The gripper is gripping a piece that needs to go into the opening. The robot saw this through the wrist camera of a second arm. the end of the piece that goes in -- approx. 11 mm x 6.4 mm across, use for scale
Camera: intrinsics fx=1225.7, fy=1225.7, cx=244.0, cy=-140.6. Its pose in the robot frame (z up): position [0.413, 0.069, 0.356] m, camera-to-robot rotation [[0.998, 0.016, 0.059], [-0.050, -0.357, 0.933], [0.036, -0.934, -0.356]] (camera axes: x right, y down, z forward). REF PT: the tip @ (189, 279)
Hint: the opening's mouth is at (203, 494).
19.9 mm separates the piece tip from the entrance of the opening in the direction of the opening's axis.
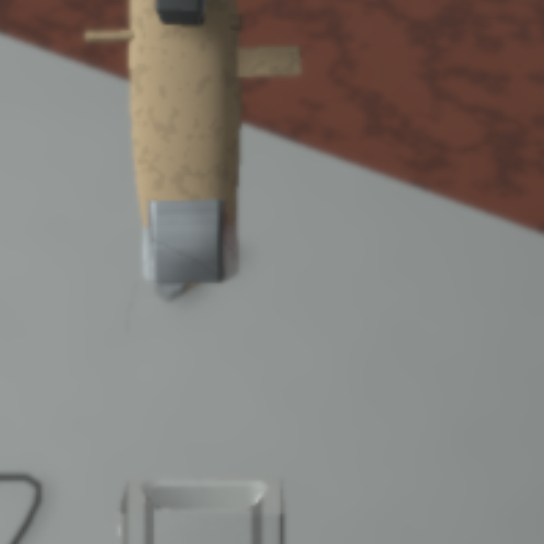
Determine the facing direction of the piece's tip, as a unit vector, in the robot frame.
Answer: [0.04, -0.53, -0.85]
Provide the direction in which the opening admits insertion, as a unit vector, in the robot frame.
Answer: [0.00, -0.51, -0.86]
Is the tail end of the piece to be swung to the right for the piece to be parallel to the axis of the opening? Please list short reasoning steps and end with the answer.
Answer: Tip at (189, 279)
20 mm back along its center line: (185, 99)
If it were straight, that would be at (192, 99)
The difference has a component of 6.3 px to the left
At about 8.65 px/mm, that's 6.3 / 8.65 = 0.7 mm
Its tail end leans asin(0.7 / 20) = 2° that way, so its tip points to the right
Answer: Yes
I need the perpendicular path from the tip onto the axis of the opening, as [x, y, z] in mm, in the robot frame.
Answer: [1.5, -7.1, 4.2]
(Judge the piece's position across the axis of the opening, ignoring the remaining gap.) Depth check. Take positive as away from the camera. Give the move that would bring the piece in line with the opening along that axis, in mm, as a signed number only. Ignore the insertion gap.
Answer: -8.3
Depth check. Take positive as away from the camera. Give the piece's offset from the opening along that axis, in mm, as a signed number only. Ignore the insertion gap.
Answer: +8.3
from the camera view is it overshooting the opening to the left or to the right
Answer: to the left
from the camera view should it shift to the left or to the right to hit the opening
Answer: to the right
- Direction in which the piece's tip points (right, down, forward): [0.03, 0.98, -0.19]
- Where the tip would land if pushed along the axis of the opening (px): (187, 468)
